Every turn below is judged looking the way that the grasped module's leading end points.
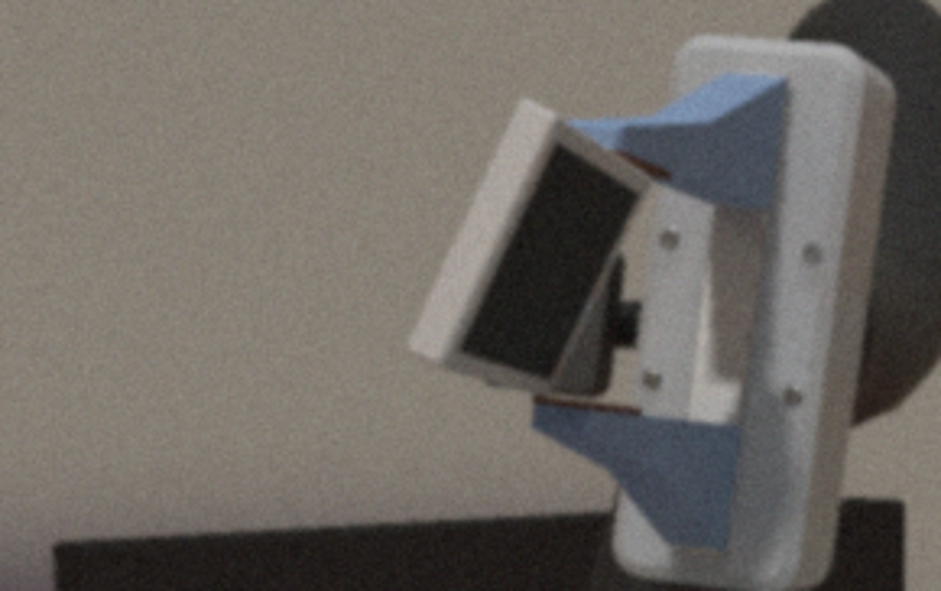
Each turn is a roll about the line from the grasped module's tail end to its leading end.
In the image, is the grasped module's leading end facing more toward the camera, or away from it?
Toward
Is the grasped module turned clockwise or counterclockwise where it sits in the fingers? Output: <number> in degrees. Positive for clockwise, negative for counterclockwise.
-19
